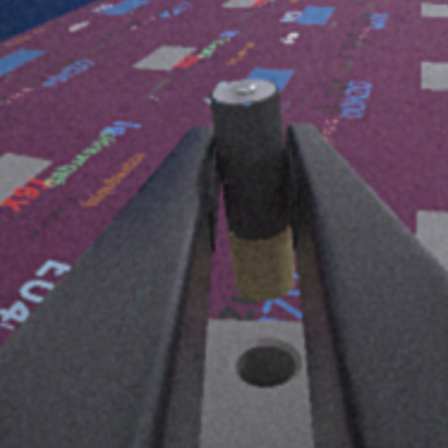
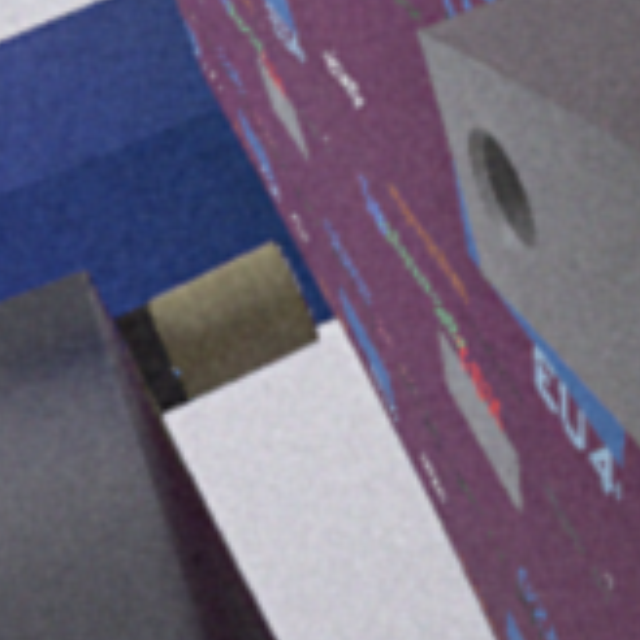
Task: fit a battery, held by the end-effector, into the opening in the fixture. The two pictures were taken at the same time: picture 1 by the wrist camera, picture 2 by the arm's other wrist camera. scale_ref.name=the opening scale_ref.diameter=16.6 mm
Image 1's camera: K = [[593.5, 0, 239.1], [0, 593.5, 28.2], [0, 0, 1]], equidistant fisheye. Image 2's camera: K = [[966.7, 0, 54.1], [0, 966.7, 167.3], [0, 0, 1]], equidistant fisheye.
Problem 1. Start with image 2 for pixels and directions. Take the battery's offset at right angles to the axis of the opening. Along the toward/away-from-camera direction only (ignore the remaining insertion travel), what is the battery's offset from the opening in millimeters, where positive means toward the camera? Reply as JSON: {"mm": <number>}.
{"mm": 1.8}
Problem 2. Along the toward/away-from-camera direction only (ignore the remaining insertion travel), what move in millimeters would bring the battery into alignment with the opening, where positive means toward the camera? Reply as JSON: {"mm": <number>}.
{"mm": -1.8}
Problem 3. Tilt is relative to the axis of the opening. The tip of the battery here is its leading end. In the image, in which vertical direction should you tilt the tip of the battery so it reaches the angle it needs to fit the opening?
Down
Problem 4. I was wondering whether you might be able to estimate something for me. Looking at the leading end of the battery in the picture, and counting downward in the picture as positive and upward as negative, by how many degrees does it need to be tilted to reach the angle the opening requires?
+4°
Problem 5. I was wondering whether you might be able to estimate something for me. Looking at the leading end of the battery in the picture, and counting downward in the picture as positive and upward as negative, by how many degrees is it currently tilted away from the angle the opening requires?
-4°
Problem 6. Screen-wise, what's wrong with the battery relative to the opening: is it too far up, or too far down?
It's too far down on the screen.
